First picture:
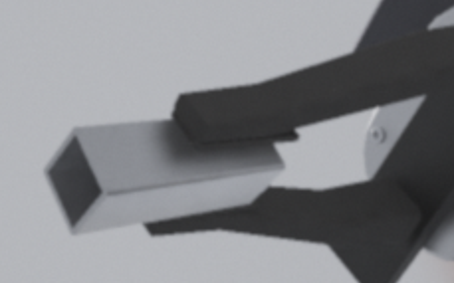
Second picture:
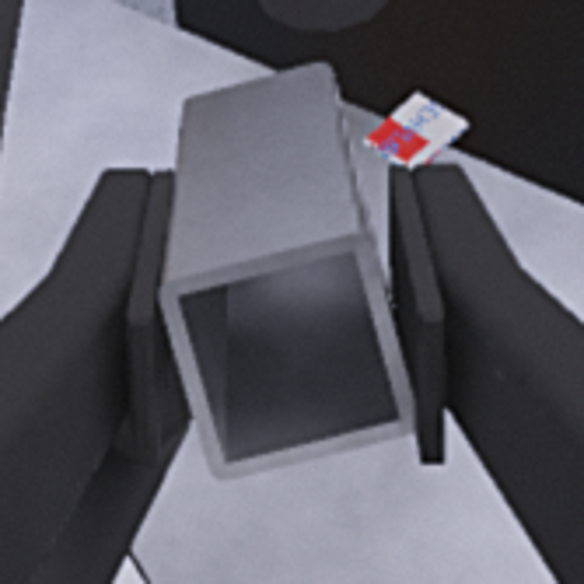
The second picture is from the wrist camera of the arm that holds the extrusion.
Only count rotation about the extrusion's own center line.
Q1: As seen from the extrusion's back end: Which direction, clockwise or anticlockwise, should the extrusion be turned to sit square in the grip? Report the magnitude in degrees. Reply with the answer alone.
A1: 14° clockwise

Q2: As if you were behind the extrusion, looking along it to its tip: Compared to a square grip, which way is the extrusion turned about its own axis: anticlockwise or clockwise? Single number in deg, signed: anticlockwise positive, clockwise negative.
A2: 14

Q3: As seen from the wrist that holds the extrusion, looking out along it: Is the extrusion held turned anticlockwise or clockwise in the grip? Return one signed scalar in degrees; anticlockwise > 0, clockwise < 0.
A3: 14

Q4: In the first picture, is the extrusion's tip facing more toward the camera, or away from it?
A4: Toward

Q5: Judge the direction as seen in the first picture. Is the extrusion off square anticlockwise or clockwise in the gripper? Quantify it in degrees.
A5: 14° clockwise
